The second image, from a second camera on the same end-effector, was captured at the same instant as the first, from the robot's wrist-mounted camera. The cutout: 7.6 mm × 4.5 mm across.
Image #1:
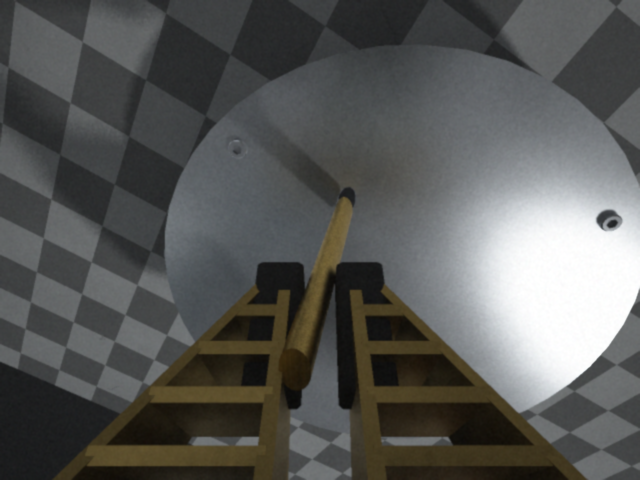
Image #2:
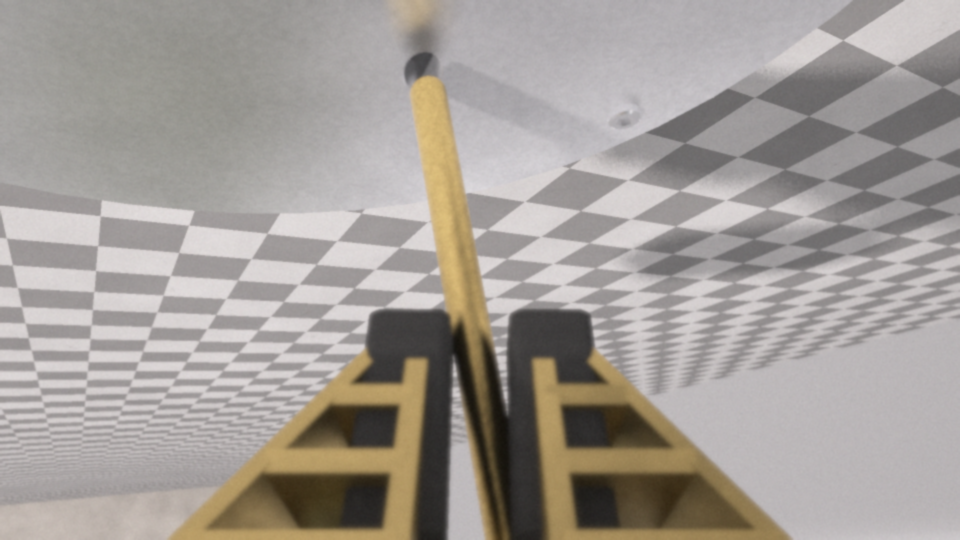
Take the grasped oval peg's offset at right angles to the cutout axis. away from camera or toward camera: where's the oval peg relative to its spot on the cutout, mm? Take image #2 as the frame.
toward camera, 1.1 mm
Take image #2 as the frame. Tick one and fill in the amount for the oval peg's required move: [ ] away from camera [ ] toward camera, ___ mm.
Away from camera, 1.1 mm
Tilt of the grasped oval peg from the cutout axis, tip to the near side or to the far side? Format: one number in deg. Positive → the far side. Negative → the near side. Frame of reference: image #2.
-1.5
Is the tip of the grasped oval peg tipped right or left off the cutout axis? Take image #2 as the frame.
Left
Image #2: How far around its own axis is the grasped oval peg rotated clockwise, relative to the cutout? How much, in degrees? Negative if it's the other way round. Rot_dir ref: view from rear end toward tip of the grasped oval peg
-9.4
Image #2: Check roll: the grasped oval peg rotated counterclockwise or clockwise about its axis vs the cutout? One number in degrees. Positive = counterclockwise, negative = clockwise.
9.4
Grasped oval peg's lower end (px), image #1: x=343, y=210
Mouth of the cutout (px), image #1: x=346, y=201
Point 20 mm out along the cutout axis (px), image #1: x=342, y=237
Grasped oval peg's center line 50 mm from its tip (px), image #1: x=299, y=356
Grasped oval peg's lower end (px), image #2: x=428, y=95
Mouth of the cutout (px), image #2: x=422, y=74
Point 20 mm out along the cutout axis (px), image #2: x=437, y=223
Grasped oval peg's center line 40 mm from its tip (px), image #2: x=489, y=438
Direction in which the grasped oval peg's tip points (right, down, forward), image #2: [-0.18, -0.94, 0.30]
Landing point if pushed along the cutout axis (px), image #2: x=425, y=68
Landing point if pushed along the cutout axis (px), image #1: x=344, y=204
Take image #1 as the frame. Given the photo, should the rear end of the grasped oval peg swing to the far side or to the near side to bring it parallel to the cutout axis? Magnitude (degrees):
Far side, 1.2°
